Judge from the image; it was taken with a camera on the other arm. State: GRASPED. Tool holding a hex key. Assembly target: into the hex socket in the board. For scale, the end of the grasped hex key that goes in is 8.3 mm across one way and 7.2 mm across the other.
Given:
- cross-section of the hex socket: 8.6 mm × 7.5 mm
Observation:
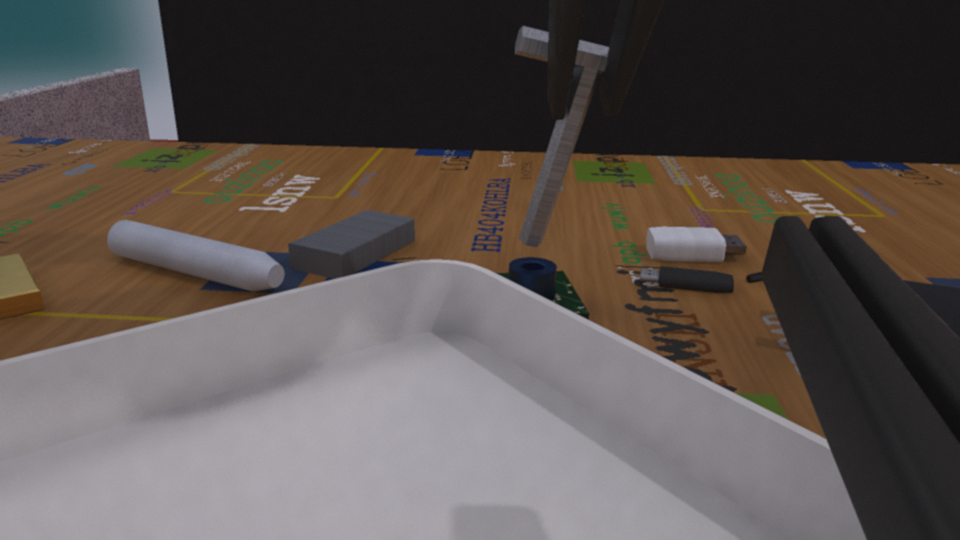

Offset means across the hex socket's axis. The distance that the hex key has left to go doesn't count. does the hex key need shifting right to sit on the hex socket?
yes
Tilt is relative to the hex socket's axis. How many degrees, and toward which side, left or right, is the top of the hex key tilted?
14 degrees, right
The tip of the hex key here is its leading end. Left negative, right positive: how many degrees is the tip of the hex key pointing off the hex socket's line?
-14°
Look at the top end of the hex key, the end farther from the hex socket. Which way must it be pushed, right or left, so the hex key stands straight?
Left
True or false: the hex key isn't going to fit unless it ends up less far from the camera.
True
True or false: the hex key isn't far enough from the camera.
False
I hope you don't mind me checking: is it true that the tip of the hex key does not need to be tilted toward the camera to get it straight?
No
